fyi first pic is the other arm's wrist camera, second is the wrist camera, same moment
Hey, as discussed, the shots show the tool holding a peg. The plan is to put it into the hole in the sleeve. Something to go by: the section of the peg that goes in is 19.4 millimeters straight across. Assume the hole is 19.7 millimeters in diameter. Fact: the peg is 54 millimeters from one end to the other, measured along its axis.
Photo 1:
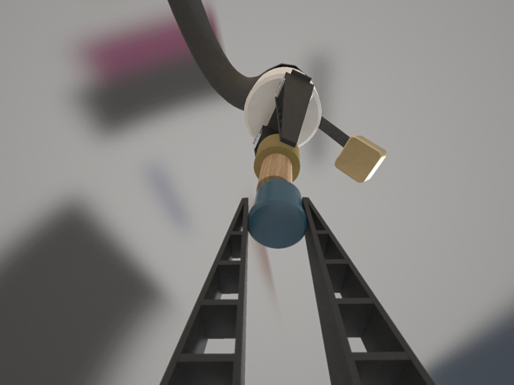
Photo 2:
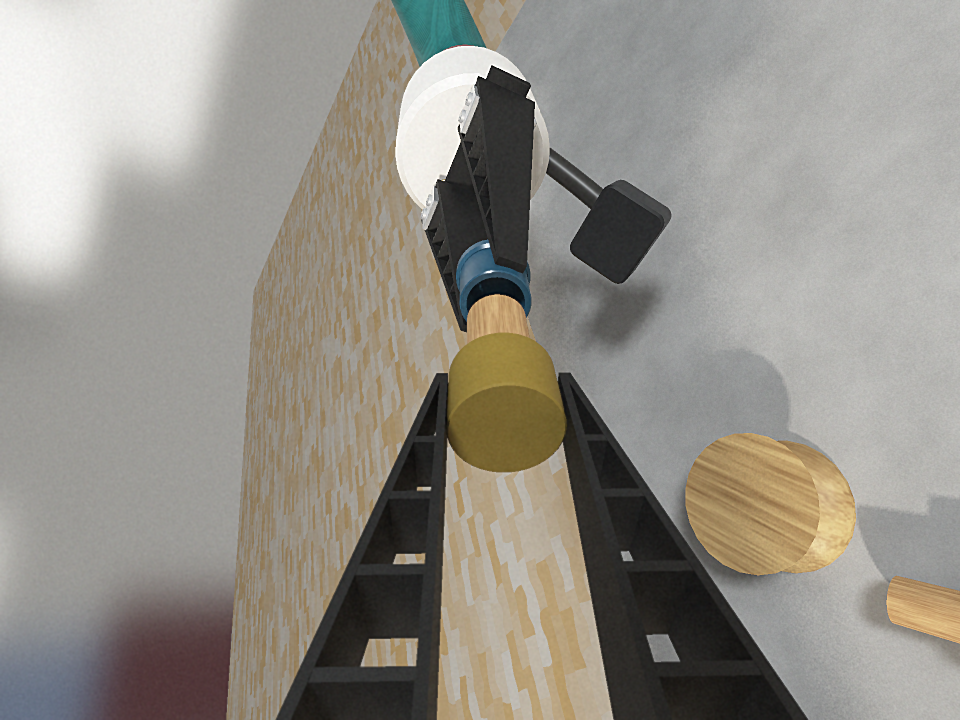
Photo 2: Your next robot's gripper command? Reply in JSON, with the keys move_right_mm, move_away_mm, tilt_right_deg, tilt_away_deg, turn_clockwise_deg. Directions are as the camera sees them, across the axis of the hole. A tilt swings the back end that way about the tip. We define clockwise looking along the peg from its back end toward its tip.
{"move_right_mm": 0.2, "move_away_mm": -2.8, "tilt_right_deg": 0, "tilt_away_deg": 0, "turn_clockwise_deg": 0}
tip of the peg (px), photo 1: (274, 191)
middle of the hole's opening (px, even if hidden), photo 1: (278, 199)
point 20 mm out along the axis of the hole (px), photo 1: (279, 182)
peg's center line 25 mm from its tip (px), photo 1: (276, 171)
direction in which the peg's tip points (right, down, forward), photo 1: [-0.10, 0.50, -0.86]
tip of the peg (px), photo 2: (496, 320)
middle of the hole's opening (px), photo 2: (495, 303)
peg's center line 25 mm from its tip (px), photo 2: (500, 364)
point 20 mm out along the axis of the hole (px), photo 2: (498, 335)
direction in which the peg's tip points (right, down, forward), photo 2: [-0.02, -0.57, 0.82]
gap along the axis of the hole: 6.5 mm
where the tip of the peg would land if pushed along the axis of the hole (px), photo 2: (495, 311)
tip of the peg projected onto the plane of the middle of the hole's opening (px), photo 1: (273, 197)
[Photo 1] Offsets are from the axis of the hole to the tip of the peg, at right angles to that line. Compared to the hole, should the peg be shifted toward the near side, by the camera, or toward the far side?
Toward the far side, 1.0 mm.
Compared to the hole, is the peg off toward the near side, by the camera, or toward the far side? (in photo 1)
Toward the near side, 1.0 mm.
